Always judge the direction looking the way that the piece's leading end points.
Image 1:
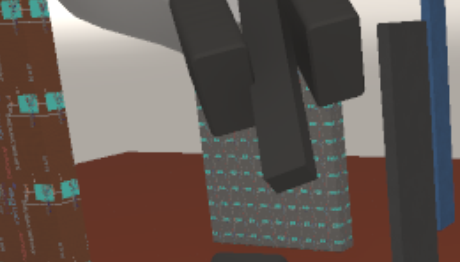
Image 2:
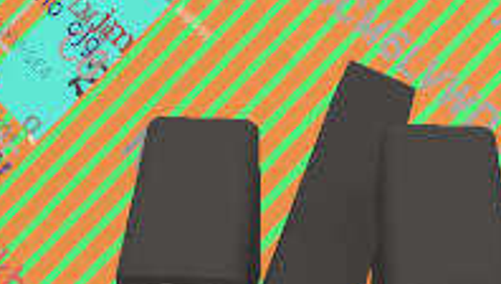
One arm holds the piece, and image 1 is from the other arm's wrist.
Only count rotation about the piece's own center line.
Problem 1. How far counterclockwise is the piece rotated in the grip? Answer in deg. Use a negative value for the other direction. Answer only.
-19
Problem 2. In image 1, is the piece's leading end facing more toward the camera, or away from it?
toward
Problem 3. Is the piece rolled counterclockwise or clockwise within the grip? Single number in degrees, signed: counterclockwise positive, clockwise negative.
-19
